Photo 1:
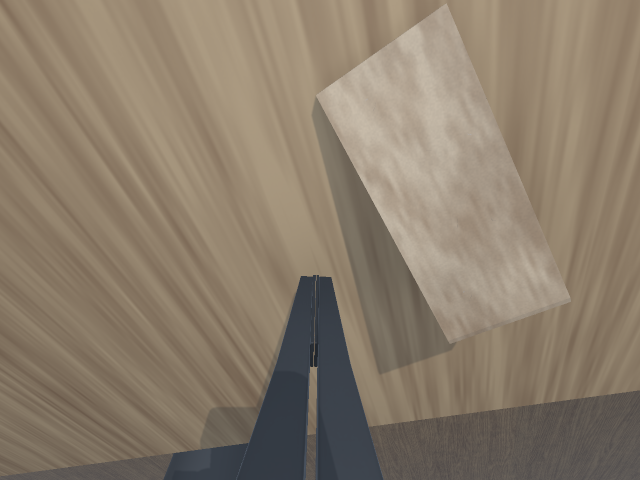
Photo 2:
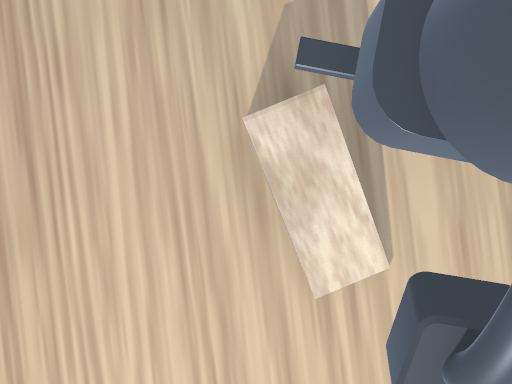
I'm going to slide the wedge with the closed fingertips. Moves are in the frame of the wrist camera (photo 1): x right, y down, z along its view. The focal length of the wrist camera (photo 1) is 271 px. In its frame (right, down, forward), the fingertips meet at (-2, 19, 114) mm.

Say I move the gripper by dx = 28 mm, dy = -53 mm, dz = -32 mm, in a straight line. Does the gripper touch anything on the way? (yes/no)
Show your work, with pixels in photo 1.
Path of the gripper's tip: (315, 286) to (406, 129)
Height above the table: 6 mm to 6 mm
After 35 mm, a finger hits the wedge at (379, 210).
Answer: yes
